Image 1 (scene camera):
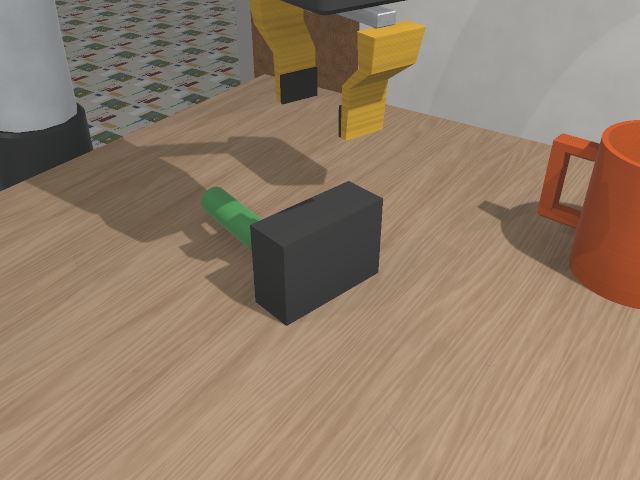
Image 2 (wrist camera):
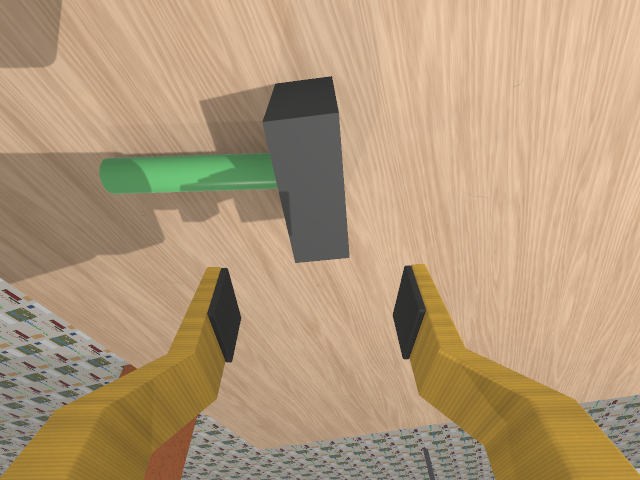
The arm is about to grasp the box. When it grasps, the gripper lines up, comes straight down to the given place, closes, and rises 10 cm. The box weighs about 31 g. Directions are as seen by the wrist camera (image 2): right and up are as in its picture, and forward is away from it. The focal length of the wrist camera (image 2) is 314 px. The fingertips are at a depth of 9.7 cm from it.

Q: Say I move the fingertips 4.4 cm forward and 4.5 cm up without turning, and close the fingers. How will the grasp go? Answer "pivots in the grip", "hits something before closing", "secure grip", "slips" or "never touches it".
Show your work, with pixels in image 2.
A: Open fingertips: (261, 175) and (372, 174)
Their height above the table: 5.0 cm
Way in: clear.
The fingers overlap it by 0.5 cm from their tips.
Width at the pads: 3.0 cm
Once gripped, the pads press on it head-on.
Weight: about 31 g
Center of mass: (313, 172), 1.1 cm horizontally from the middle of where it's gripped
The pads can hold that.
Answer: secure grip
